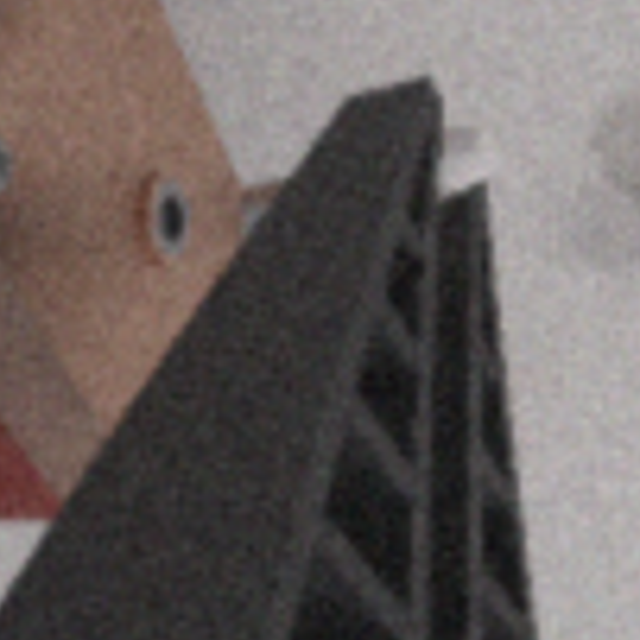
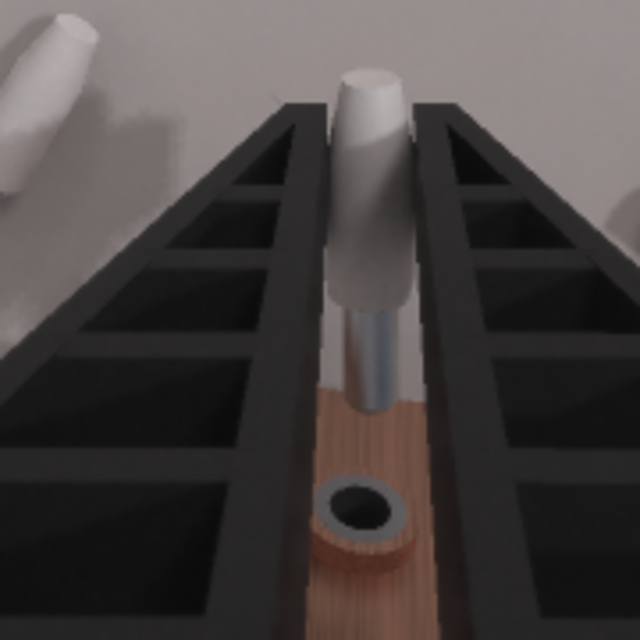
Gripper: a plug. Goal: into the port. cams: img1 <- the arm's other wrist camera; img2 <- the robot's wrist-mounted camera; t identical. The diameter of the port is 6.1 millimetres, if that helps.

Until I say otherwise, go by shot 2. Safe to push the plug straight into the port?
No. Swing the plug's rear end 9° right and 4° to the near side, pivoting on its leading end. Then guide it straight in.
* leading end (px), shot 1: (247, 209)
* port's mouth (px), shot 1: (172, 218)
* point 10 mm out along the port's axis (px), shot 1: (244, 214)
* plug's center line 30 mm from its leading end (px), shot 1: (475, 152)
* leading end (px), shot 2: (371, 403)
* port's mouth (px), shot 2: (360, 507)
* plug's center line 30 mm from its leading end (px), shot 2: (370, 94)
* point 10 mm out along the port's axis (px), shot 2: (375, 410)
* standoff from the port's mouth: 10 mm
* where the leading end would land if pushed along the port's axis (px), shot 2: (356, 503)
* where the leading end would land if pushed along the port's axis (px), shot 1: (172, 213)

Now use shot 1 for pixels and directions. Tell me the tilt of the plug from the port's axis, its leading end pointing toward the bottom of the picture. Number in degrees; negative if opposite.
9

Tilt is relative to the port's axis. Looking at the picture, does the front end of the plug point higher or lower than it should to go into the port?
lower
